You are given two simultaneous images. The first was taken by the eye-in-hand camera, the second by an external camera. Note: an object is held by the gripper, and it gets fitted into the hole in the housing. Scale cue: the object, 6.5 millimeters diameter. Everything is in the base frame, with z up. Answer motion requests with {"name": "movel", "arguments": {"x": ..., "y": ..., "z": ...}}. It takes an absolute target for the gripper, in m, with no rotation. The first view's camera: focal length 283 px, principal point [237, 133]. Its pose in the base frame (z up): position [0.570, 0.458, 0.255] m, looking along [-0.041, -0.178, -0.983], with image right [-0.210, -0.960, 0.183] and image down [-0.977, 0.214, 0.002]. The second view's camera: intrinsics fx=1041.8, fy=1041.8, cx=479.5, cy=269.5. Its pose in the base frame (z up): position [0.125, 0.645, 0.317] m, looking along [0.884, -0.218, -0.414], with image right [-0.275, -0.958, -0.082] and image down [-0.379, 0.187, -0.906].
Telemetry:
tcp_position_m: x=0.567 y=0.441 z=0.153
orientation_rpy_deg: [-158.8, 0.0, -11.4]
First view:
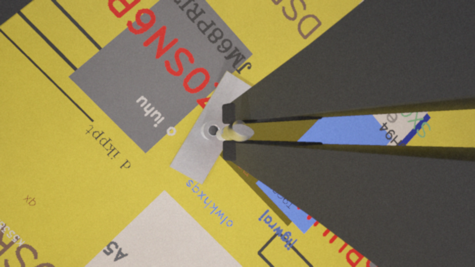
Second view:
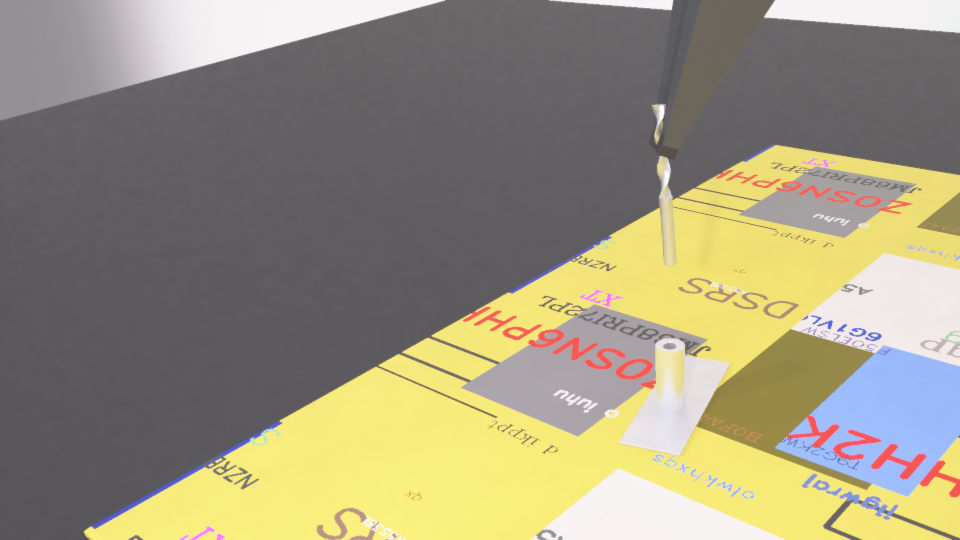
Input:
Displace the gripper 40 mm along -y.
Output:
{"name": "movel", "arguments": {"x": 0.567, "y": 0.401, "z": 0.153}}

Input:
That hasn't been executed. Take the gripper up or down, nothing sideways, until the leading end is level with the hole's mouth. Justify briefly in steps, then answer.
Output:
Now at x=0.567 y=0.441 z=0.153
Move by x=0.000 y=0.000 z=-0.048
x: 0.567 + 0.000 = 0.567
y: 0.441 + 0.000 = 0.441
z: 0.153 - 0.048 = 0.105
Final answer: {"name": "movel", "arguments": {"x": 0.567, "y": 0.441, "z": 0.105}}
